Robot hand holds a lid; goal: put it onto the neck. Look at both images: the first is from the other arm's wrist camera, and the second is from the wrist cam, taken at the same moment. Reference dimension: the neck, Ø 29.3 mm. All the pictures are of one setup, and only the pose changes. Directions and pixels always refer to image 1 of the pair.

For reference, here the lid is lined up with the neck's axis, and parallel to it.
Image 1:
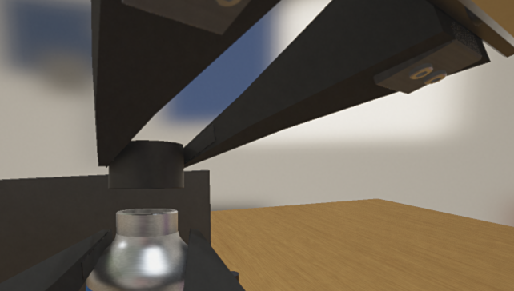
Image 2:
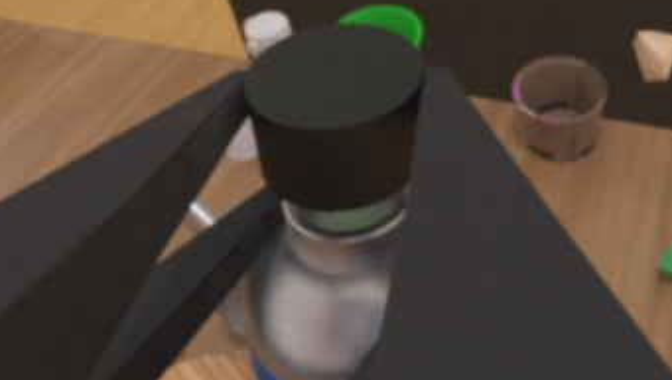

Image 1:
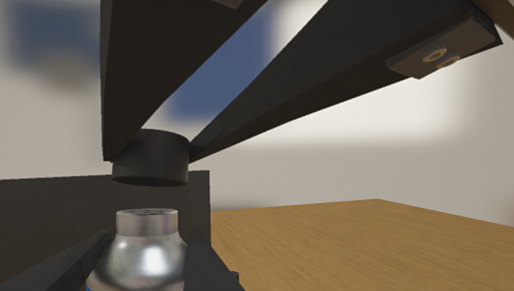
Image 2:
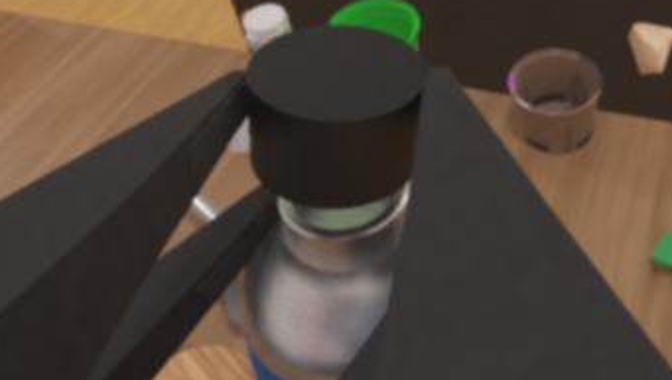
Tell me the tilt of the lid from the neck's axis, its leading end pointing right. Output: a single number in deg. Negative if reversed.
-4
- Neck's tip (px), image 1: (147, 210)
